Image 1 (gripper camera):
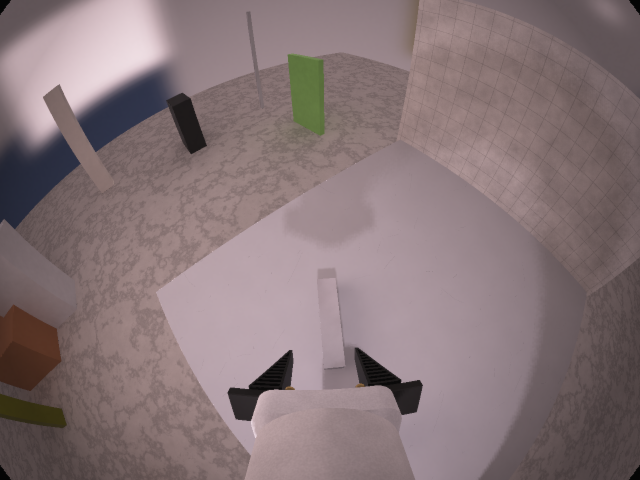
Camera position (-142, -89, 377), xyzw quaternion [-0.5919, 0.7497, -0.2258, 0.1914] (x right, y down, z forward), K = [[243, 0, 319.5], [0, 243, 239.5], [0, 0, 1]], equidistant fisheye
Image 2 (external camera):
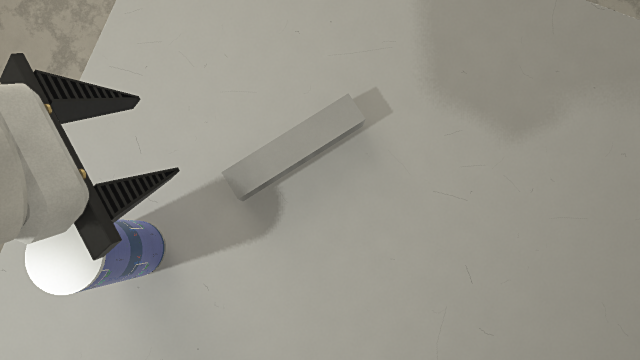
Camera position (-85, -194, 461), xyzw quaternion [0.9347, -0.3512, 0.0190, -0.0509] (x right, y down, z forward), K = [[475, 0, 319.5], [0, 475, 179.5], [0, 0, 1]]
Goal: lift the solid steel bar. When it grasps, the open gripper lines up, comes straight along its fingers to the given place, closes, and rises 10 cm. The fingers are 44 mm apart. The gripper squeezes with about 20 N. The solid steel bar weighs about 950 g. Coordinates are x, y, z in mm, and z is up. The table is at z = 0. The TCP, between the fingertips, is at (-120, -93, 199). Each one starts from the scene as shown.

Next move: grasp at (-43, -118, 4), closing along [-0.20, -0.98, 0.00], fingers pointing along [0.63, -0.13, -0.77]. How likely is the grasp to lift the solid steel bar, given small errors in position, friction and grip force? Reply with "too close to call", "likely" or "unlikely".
likely

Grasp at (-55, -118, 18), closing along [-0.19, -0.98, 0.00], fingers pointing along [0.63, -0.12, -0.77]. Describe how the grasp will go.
It's held firmly, and lifts cleanly.

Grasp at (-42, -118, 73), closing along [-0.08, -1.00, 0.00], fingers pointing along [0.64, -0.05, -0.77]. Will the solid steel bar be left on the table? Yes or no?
Yes
